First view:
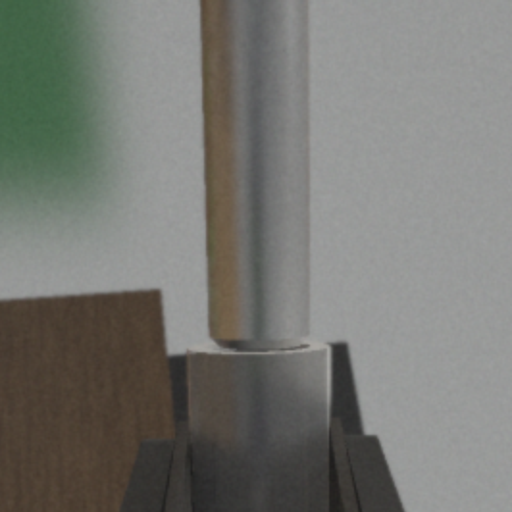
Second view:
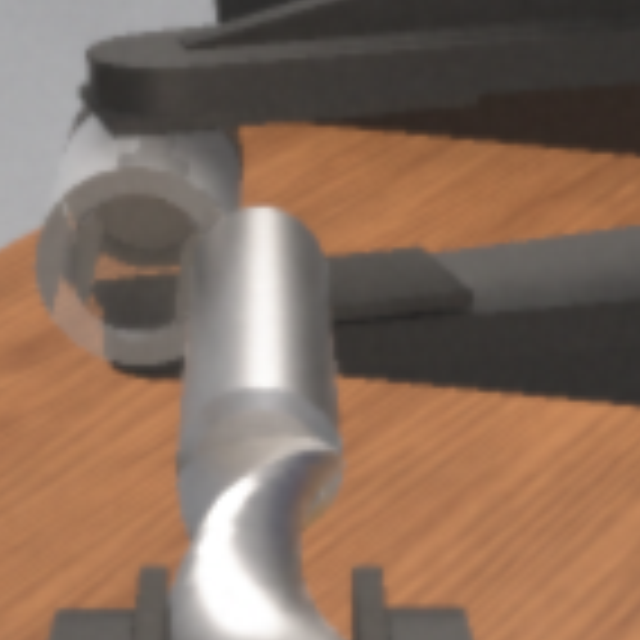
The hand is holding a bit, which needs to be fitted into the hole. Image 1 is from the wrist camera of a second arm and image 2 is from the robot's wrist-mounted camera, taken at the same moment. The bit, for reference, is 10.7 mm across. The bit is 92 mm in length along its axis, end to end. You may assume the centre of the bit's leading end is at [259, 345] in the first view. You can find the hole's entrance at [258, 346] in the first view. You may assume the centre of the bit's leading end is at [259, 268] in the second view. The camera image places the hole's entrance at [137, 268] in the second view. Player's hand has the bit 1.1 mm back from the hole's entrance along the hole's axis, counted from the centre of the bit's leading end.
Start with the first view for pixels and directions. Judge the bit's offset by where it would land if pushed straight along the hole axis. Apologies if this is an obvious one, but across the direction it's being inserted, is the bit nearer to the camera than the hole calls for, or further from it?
nearer
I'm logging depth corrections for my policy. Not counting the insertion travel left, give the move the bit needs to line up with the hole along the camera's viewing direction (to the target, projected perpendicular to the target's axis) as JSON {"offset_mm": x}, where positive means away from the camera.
{"offset_mm": 9.8}
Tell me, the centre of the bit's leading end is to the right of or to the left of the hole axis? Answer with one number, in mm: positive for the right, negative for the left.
0.1
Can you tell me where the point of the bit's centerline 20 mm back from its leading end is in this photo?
[256, 147]
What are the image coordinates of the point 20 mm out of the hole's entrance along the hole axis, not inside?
[255, 166]
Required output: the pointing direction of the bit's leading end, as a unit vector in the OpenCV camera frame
[0.02, 0.97, 0.22]
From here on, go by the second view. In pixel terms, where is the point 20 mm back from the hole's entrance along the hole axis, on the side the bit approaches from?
[124, 353]
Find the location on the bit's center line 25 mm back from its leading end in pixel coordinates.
[259, 379]
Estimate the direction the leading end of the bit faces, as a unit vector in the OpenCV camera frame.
[-0.01, -0.45, 0.89]
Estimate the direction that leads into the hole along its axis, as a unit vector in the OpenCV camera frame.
[-0.01, -0.45, 0.89]
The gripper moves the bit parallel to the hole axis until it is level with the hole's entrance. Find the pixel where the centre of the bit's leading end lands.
[259, 264]
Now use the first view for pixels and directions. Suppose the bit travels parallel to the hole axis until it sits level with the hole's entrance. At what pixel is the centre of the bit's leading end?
[259, 355]
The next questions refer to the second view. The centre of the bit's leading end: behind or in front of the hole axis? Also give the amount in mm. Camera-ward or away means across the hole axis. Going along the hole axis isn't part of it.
1.2 mm in front
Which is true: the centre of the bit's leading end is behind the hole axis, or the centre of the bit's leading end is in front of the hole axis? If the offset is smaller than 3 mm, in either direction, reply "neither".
neither
